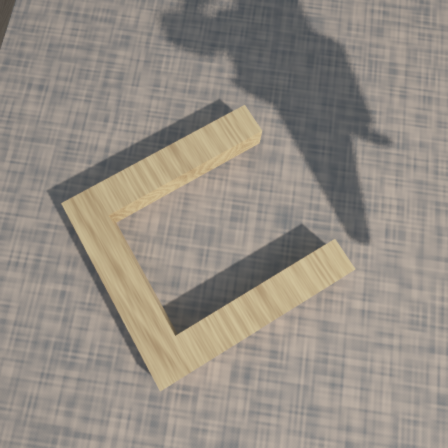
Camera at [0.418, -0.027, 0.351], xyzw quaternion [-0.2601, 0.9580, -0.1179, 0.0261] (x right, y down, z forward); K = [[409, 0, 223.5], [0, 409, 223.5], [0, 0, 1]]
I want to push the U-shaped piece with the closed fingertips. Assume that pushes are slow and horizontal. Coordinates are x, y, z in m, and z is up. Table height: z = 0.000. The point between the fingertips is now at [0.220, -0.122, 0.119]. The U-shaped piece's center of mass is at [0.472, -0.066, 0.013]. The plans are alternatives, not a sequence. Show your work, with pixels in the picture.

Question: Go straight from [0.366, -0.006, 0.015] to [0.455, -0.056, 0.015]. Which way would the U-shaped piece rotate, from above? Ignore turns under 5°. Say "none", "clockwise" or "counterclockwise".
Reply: Center of mass: [188, 249]
Path: [264, 383] to [198, 270]
Looking along the push, its line passes 0.001 m left of the center of mass.
That leaves almost no lever to turn it.
Answer: none

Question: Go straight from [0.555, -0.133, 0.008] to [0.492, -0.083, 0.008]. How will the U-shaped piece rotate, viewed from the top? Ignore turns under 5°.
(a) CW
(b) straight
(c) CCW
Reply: Center of mass: [188, 249]
Path: [149, 142] to [179, 222]
Looking along the push, its line passes 0.001 m left of the center of mass.
That leaves almost no lever to turn it.
Answer: b

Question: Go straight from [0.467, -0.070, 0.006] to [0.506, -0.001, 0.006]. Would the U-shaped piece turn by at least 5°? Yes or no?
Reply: Center of mass: [188, 249]
Path: [195, 249] to [112, 297]
Looking along the push, its line passes 0.002 m left of the center of mass.
That leaves almost no lever to turn it.
Answer: No

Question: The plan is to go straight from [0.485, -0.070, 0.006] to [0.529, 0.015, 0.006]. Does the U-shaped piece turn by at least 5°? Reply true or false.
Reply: Center of mass: [188, 249]
Path: [177, 239] to [78, 299]
Looking along the push, its line passes 0.014 m right of the center of mass.
Pushing on the right turns it counterclockwise.
Answer: true

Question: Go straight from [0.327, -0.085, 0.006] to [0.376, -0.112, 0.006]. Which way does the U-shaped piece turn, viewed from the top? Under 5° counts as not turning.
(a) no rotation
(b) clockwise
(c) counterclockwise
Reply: Center of mass: [188, 249]
Path: [350, 319] to [312, 261]
Looking along the push, its line passes 0.086 m right of the center of mass.
Pushing on the right turns it counterclockwise.
Answer: c

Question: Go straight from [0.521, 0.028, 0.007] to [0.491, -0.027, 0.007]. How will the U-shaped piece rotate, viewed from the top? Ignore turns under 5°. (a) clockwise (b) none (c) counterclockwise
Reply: Center of mass: [188, 249]
Path: [77, 318] to [145, 279]
Looking along the push, its line passes 0.002 m right of the center of mass.
That leaves almost no lever to turn it.
Answer: b

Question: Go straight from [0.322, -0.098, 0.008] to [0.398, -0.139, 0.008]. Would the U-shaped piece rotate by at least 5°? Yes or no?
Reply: Center of mass: [188, 249]
Path: [363, 308] to [305, 221]
Looking along the push, its line passes 0.100 m right of the center of mass.
Pushing on the right turns it counterclockwise.
Answer: Yes

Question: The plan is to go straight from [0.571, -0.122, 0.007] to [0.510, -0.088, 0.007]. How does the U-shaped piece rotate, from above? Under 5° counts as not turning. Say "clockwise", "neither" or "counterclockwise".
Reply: Center of mass: [188, 249]
Path: [126, 143] to [164, 207]
The line of the push goes through the center of mass.
That leaves almost no lever to turn it.
Answer: neither
